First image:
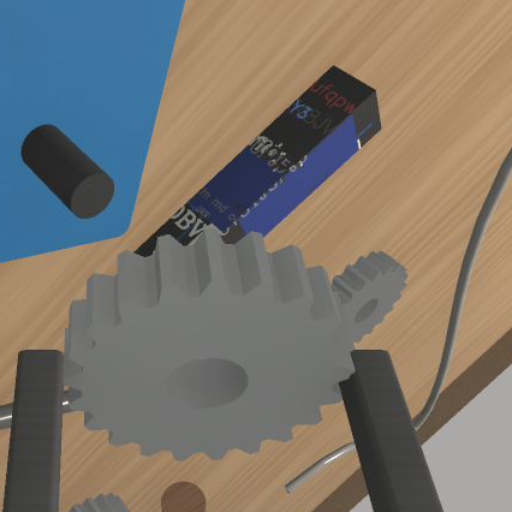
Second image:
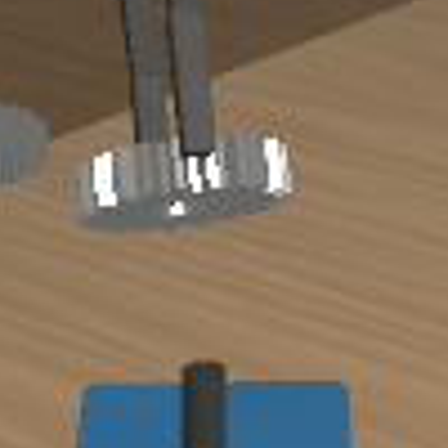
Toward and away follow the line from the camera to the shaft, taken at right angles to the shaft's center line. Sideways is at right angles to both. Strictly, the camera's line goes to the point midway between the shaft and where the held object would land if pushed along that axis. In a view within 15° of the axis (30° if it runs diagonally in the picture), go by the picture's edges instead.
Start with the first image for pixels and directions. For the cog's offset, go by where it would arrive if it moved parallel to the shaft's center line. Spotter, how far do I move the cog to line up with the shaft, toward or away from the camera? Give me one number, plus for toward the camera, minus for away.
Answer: +3 mm
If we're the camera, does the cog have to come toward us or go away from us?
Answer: toward us
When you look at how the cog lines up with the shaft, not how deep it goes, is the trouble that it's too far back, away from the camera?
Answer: Yes
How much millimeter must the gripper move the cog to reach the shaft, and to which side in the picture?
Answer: 4 mm to the right
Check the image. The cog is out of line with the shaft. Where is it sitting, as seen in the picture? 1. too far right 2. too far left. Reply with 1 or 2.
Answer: 2
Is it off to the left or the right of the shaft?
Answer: left
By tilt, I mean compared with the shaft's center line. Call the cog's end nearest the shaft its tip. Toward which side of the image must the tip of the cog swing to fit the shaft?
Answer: Left
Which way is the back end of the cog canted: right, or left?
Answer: It's canted left.
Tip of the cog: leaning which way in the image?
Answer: Right
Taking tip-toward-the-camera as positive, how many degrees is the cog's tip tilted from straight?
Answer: -19 degrees
